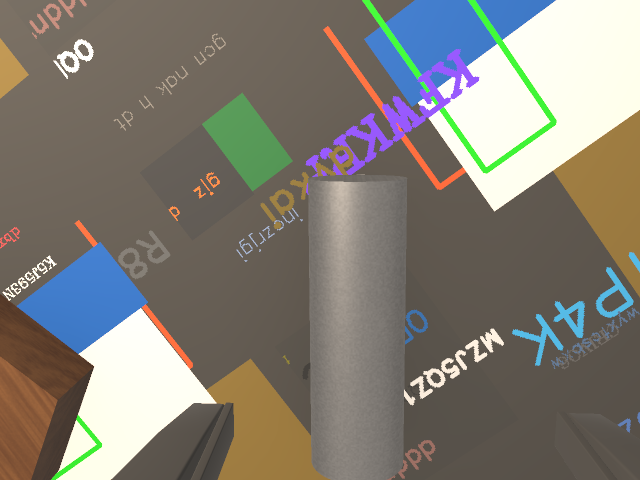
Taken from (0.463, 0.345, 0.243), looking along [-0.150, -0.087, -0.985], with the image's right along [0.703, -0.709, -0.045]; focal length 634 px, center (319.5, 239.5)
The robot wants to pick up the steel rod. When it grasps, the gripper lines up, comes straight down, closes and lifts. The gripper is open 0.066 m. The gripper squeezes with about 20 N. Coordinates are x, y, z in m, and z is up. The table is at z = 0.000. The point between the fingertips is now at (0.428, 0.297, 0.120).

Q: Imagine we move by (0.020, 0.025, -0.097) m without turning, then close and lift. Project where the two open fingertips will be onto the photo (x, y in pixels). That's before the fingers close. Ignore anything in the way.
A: (271, 212) and (460, 214)

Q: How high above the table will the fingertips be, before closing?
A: 0.023 m

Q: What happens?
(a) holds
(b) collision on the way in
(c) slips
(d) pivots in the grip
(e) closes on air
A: c
